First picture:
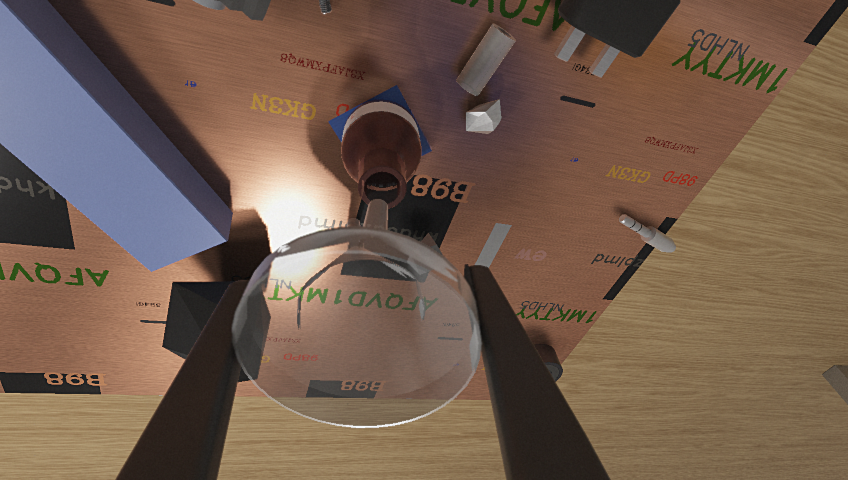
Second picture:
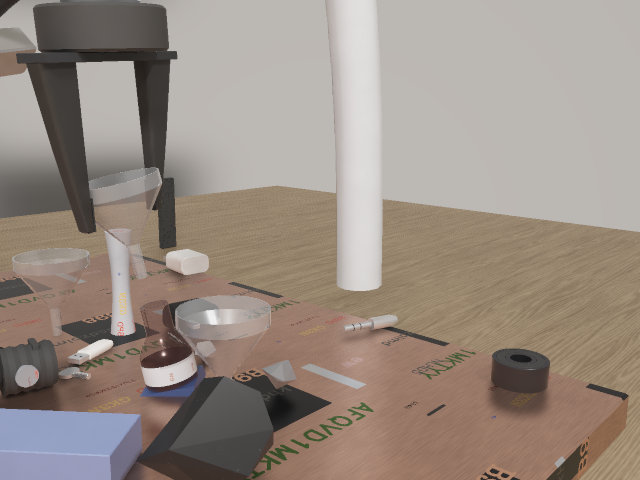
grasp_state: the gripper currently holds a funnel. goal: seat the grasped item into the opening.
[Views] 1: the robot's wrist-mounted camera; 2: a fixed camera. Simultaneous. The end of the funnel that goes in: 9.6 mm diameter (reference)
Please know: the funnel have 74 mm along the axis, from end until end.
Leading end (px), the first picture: [378, 207]
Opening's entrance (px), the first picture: [382, 188]
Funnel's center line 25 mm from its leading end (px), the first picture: [373, 244]
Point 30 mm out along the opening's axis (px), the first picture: [383, 224]
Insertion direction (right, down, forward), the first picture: [-0.08, -0.54, 0.84]
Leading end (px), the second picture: [142, 277]
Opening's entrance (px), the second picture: [153, 304]
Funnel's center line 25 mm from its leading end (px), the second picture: [132, 245]
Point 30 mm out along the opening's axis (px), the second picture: [144, 266]
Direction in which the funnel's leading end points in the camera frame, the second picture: [0.20, 0.94, 0.27]
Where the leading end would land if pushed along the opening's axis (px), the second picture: [149, 305]
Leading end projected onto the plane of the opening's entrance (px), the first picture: [378, 182]

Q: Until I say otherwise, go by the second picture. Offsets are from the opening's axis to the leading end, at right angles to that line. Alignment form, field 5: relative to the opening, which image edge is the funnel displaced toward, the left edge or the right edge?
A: Left edge

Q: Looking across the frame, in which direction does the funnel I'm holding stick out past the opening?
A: To the left.

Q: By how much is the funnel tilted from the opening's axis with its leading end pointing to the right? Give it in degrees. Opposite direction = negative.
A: 2.1

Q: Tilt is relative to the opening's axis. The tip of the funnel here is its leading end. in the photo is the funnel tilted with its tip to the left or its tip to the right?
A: right

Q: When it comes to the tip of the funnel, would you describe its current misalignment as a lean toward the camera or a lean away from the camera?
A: Away
